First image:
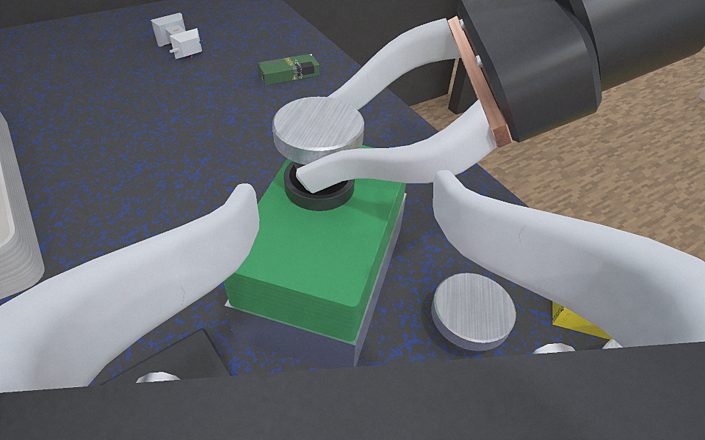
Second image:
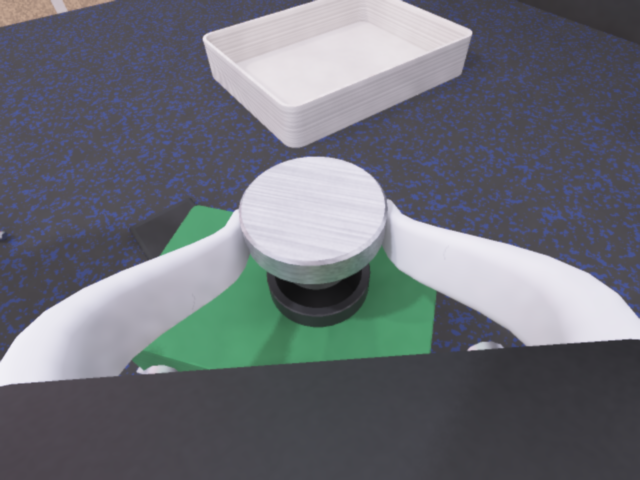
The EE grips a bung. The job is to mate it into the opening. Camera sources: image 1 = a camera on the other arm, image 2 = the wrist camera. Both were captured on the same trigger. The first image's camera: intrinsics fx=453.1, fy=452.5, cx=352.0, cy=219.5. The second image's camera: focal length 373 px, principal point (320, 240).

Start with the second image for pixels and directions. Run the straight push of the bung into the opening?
Yes. It's lined up and straight, so guide it straight in.
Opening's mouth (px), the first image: (319, 174)
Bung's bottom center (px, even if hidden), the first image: (319, 167)
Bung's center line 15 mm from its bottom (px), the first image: (318, 144)
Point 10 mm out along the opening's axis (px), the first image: (319, 160)
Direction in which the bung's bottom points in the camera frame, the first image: [-0.04, 0.68, 0.73]
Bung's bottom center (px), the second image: (316, 260)
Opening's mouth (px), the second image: (318, 268)
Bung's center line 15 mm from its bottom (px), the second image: (314, 234)
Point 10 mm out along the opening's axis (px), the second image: (317, 252)
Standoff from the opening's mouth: 5 mm
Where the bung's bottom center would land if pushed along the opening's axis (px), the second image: (317, 268)
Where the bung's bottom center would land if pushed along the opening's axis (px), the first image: (319, 174)
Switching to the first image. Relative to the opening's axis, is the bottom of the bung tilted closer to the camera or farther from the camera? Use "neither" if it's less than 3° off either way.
neither
